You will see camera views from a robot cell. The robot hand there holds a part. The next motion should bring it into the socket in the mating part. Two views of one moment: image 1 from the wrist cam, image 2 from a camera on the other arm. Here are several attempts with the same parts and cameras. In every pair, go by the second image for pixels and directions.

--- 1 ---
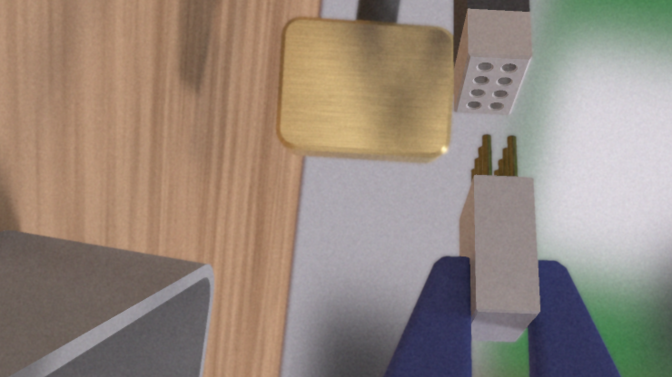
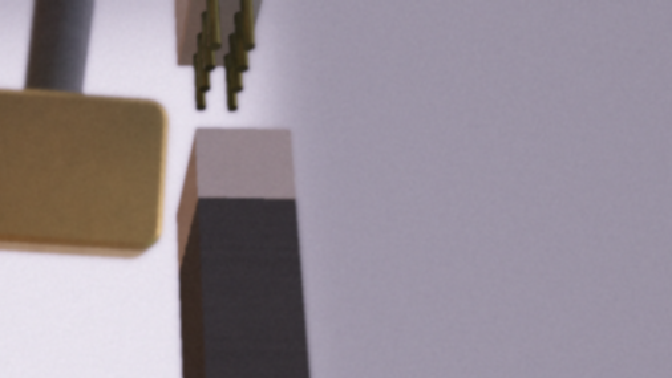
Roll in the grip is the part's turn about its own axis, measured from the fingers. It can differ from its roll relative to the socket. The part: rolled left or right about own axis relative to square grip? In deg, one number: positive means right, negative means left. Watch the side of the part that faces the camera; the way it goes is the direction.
0

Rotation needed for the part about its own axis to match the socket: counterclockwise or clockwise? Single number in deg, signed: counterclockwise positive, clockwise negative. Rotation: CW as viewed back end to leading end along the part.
0

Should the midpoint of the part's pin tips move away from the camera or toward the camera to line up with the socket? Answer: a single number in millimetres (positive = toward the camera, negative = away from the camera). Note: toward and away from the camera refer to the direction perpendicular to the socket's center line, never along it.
0.0

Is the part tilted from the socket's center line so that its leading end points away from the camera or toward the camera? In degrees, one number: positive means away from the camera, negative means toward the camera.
0

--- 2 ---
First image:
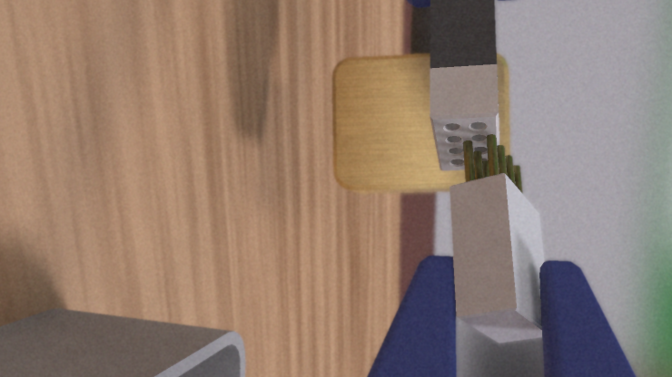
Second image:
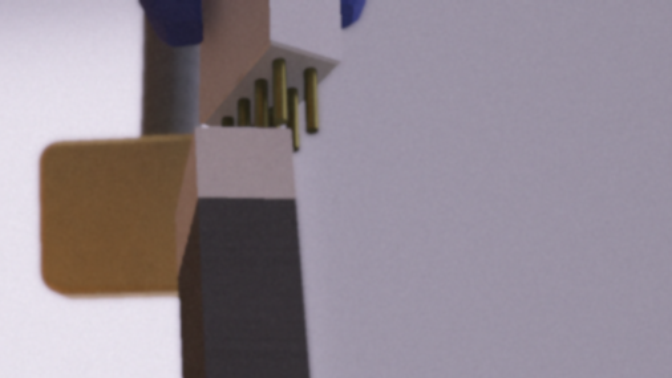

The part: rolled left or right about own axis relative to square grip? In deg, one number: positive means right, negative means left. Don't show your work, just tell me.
30

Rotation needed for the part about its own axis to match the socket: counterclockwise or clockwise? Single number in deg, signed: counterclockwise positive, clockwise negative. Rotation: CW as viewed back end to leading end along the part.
-19

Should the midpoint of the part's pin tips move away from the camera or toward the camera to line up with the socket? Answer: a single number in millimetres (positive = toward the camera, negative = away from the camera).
-1.8

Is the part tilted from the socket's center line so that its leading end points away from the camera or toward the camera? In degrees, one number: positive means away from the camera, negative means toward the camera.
-1

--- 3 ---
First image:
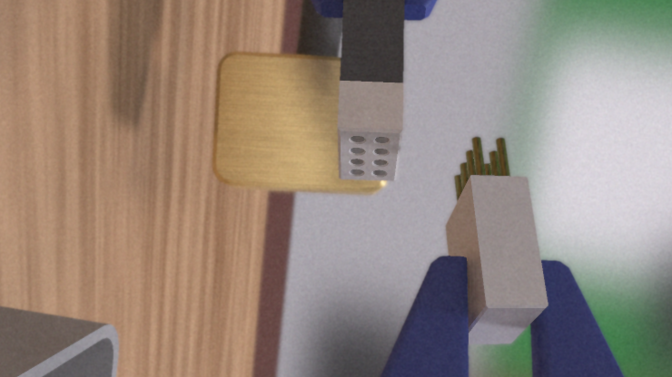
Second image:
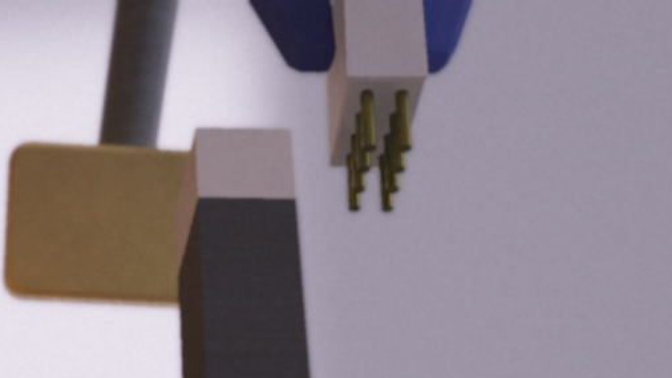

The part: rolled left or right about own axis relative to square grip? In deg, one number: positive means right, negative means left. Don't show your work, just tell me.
-6

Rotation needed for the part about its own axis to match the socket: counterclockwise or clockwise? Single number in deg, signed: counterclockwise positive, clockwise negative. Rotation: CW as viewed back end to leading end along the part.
6

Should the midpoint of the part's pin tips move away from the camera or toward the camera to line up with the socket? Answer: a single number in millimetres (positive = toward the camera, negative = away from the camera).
6.4

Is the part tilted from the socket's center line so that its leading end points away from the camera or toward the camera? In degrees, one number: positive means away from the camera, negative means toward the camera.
-5

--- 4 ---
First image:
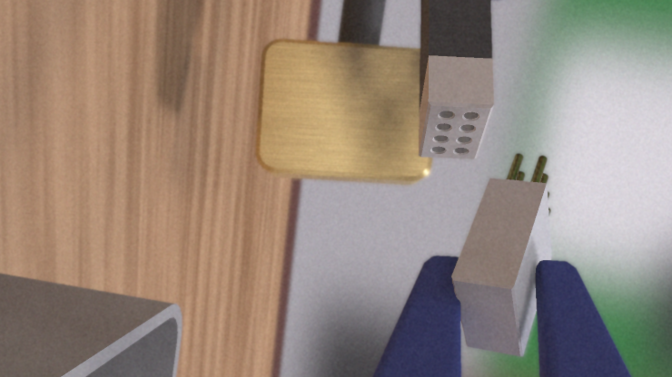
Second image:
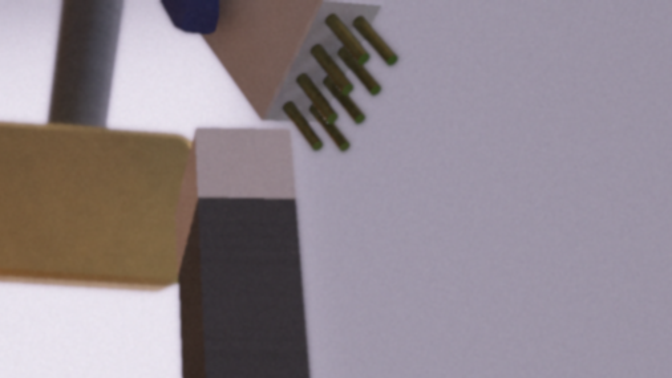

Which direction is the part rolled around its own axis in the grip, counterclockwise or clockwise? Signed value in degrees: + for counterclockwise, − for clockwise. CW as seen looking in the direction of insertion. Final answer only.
15

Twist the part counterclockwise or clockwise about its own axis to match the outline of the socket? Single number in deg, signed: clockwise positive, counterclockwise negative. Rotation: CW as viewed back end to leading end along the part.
18

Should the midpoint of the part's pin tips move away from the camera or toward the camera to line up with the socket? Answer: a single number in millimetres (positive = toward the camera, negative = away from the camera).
-0.4

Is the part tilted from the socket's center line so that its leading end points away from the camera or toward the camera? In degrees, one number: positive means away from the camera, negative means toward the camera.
-11

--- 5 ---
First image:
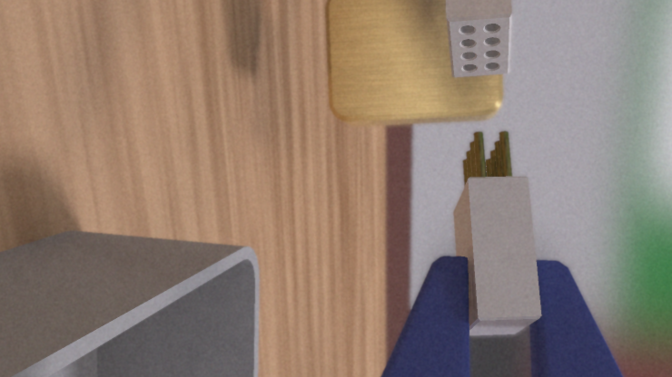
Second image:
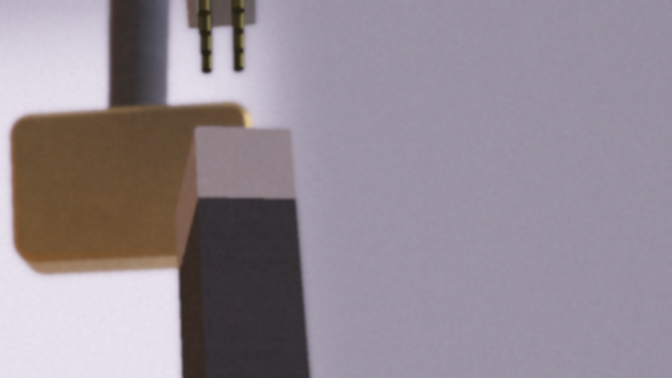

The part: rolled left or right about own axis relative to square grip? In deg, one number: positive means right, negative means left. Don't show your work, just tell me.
0

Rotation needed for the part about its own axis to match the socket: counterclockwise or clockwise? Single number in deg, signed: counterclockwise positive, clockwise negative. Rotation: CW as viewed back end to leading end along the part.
10

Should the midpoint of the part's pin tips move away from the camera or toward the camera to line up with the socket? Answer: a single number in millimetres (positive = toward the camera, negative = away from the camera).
-0.3

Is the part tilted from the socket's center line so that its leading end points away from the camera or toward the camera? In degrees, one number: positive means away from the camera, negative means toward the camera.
4
